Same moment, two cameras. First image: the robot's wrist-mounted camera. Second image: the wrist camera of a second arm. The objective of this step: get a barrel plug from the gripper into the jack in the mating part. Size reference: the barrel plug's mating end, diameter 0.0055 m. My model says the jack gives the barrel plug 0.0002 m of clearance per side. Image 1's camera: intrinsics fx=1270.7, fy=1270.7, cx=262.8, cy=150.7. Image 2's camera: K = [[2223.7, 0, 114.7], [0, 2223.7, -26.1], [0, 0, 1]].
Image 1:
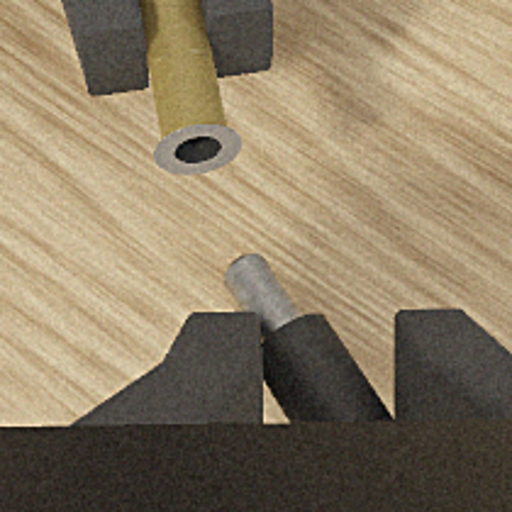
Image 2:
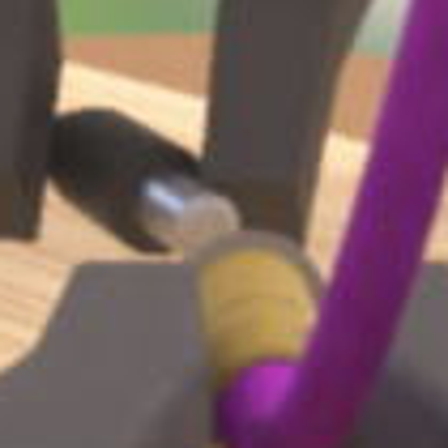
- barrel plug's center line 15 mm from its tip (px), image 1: [308, 369]
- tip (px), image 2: [210, 232]
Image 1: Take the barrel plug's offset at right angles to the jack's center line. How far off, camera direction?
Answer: 1.0 mm too close to the camera.
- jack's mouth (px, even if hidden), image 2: [250, 307]
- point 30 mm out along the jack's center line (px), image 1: [242, 374]
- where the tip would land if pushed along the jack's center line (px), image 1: [214, 142]
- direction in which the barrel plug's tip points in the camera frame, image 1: [-0.50, -0.72, 0.48]
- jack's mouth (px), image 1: [198, 149]
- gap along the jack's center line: 1.71 cm
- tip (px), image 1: [240, 264]
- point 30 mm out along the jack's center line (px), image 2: [228, 208]
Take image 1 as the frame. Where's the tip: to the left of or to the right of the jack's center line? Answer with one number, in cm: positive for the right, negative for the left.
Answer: 0.22
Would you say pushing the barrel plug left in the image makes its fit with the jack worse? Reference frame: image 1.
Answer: No
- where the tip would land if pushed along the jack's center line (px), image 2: [220, 291]
